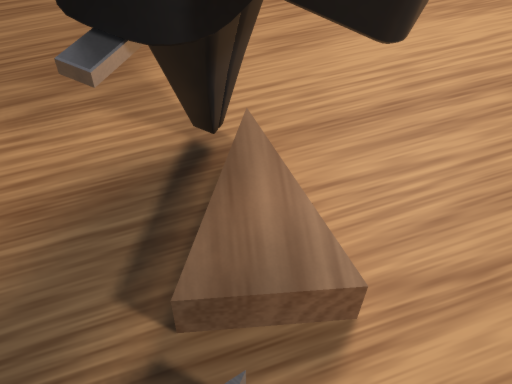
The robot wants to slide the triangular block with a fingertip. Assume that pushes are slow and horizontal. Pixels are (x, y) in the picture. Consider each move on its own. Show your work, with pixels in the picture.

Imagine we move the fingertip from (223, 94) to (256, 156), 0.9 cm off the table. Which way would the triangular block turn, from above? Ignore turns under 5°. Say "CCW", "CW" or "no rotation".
Center of mass: (260, 238)
Looking along the push, its line passes 1.3 cm left of the center of mass.
Pushing on the left turns it clockwise.
Answer: CW

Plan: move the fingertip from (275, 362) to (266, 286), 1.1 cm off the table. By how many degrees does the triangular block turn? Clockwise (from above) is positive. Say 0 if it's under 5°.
Center of mass: (260, 238)
The line of the push goes through the center of mass.
That leaves almost no lever to turn it.
Answer: 0
